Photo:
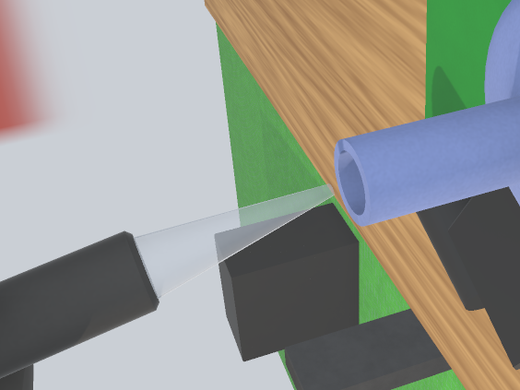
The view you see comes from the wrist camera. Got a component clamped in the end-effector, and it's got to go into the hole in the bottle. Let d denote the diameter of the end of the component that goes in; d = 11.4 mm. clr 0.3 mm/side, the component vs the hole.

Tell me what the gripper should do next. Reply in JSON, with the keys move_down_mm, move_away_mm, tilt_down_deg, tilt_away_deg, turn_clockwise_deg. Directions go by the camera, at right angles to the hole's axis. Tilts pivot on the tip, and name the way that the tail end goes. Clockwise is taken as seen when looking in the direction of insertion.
{"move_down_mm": -0.3, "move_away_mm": -3.1, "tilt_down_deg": -8, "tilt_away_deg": -2, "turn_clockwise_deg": 0}
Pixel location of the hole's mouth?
(351, 182)
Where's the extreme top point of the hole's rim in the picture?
(342, 150)
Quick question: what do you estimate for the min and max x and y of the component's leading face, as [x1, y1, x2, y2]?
[328, 183, 334, 195]
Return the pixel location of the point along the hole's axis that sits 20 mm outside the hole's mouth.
(244, 210)
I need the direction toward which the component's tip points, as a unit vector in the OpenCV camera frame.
[0.91, -0.37, 0.20]
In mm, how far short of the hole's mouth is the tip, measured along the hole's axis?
3 mm
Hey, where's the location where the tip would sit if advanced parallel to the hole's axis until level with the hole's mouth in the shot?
(346, 185)
